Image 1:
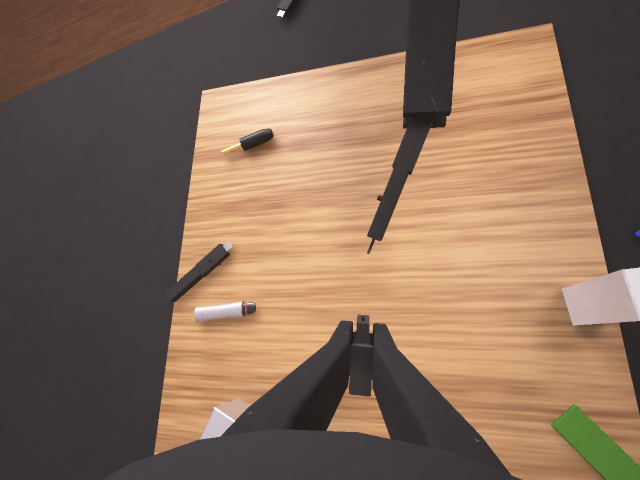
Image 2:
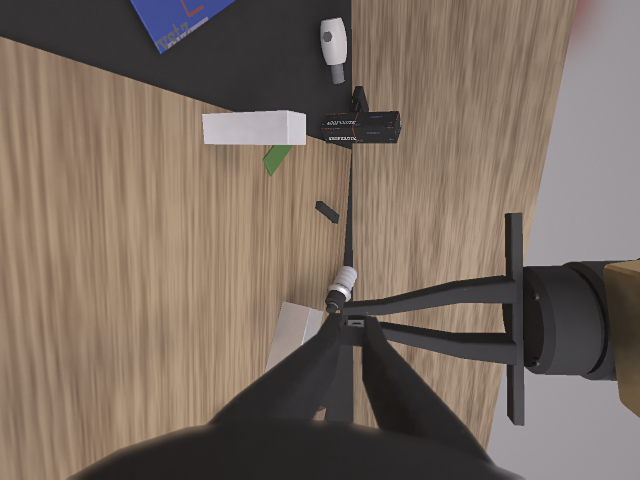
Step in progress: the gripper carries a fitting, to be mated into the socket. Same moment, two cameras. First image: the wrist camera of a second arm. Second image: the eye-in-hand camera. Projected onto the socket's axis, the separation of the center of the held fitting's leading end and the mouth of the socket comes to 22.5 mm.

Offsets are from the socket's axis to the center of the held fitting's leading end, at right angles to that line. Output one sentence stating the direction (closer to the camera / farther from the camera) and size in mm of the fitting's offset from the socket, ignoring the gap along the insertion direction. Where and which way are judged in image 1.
The fitting is 2.0 mm farther from the camera.
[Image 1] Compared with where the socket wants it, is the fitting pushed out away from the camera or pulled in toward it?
Pushed out
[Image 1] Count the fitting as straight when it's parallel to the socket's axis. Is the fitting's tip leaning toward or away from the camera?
It's leaning away from the camera.
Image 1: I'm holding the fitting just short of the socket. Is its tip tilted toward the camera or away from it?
Away from the camera.
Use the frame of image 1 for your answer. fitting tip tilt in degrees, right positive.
-19
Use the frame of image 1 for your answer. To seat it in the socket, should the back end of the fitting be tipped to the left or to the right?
left
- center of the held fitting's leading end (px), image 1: (368, 253)
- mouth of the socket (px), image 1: (363, 318)
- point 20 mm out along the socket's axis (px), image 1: (365, 261)
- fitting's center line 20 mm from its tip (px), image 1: (390, 198)
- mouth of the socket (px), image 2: (356, 323)
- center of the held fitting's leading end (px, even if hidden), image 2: (352, 335)
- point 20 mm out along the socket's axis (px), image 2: (356, 335)
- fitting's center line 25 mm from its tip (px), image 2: (351, 335)
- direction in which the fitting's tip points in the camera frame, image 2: [0.10, 0.27, 0.96]
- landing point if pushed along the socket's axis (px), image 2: (353, 322)
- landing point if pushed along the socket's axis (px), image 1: (365, 317)
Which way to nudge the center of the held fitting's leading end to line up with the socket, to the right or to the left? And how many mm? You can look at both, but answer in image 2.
2.1 mm right
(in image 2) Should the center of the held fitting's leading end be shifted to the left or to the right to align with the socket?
right
